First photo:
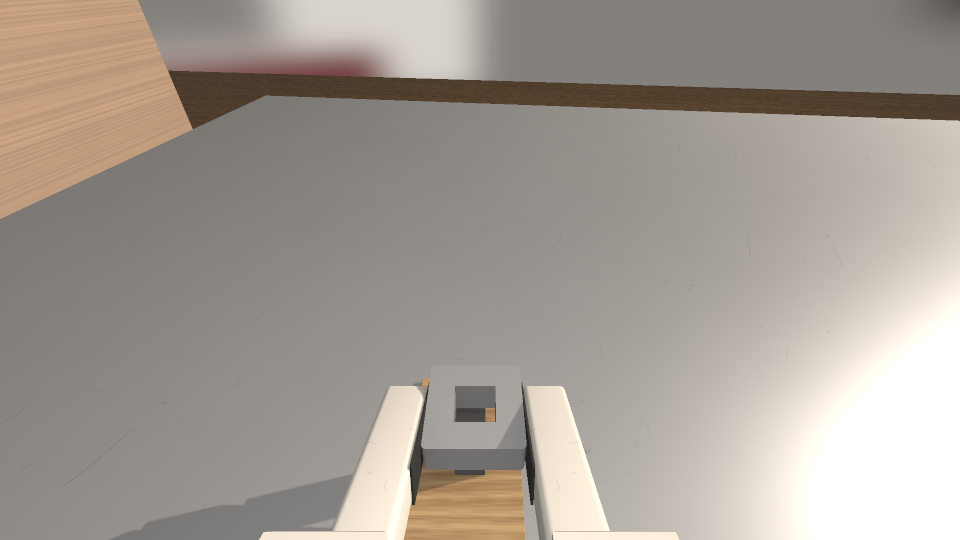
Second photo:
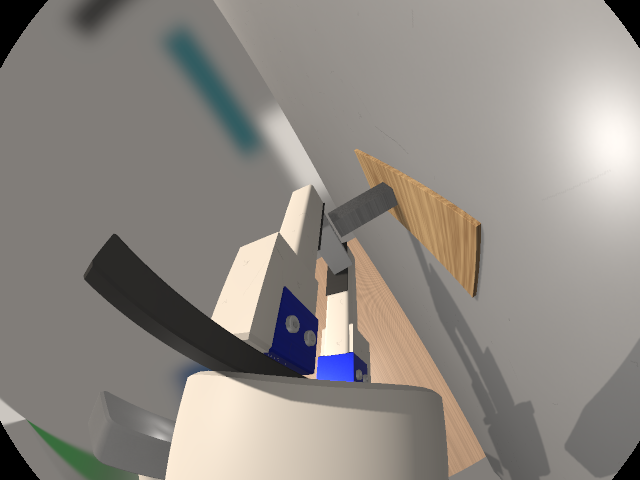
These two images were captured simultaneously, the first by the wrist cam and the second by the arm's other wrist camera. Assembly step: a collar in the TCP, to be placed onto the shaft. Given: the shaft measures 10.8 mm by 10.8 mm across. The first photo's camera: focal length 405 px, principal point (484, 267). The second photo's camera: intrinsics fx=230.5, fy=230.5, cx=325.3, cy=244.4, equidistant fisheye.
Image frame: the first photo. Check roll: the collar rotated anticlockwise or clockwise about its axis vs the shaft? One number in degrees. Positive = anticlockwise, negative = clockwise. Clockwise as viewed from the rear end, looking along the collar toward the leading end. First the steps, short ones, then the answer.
Across its leading end, its midline runs from (429, 425) to (521, 425)
Matched to the shaft, that would run from (429, 424) to (521, 425)
So it's rolled about 1° anticlockwise
Answer: 1

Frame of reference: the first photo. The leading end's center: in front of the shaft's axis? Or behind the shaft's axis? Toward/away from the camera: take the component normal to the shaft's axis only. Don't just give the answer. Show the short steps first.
The first photo: leading end at (475, 425), shaft at (468, 401)
The second photo: leading end at (334, 231), shaft at (334, 225)
Let g be the gap along the axis, d the offset away from the first photo's camera, and s the offset to the right in the first photo
s ≈ 1.9 mm
In the first photo it looks -6.8 mm out along the axis: 0.57 g + 0.82 d - 0.01 s = -6.8
In the second photo it looks 1.3 mm out along the axis: 1.0 g + 0.01 d = 1.3
Solving: g = 1.4 mm, d = -9.2 mm
Answer: In front

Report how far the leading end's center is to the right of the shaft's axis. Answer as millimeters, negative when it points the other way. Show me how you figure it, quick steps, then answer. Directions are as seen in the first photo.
Leading end at (475, 425), shaft at (468, 401)
Gap along the axis ≈ 1.4 mm
Pushed straight on, it lands at (475, 427)
Its miss has a component of 6.4 px to the right
Scale that way ≈ 3.28 px/mm
Offset = 6.4 / 3.28 = 2.0 mm
Answer: 2.0
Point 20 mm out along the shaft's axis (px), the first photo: (466, 358)
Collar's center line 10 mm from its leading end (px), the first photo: (474, 404)
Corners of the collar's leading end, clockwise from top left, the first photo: (434, 387), (517, 387), (524, 470), (424, 470)
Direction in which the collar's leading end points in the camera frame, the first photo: [0.00, 0.81, 0.59]
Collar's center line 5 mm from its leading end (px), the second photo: (326, 236)
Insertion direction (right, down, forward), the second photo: [0.86, -0.50, -0.07]
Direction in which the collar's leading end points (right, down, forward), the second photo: [0.86, -0.50, -0.08]
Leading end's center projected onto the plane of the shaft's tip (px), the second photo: (337, 230)

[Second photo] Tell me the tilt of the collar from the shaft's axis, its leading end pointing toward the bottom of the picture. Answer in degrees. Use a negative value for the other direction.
0
